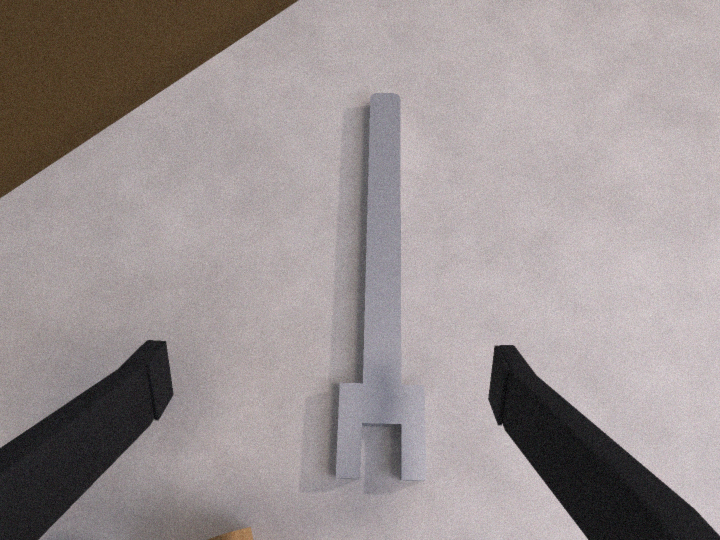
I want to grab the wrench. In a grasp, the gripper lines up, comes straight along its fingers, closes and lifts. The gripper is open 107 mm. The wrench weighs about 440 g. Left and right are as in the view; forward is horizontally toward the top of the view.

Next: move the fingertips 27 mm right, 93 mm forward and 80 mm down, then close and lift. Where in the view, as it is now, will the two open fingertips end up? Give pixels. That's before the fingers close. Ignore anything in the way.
[292, 232] and [489, 234]

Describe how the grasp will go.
The fingers miss it, and close on air.

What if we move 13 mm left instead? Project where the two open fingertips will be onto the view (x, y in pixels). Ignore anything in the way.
[130, 368] and [451, 372]

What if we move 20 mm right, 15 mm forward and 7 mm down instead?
[239, 330] and [539, 334]
